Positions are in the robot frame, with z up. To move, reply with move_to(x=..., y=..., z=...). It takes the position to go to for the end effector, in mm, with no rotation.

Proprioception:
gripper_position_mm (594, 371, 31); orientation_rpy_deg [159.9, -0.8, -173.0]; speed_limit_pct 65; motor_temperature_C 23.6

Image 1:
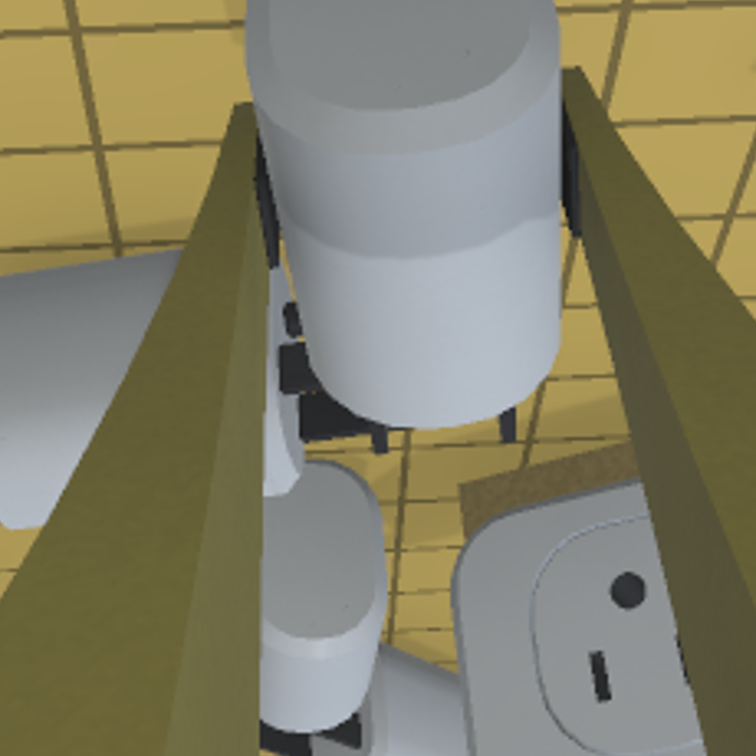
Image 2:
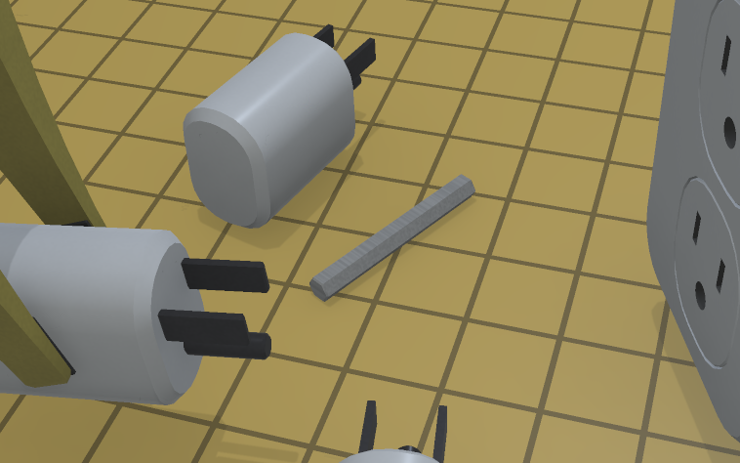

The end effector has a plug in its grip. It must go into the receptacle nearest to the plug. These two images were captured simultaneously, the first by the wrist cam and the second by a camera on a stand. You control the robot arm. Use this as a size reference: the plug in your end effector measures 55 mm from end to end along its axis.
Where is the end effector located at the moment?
(594, 371, 31)

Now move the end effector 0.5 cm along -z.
move_to(x=594, y=371, z=26)
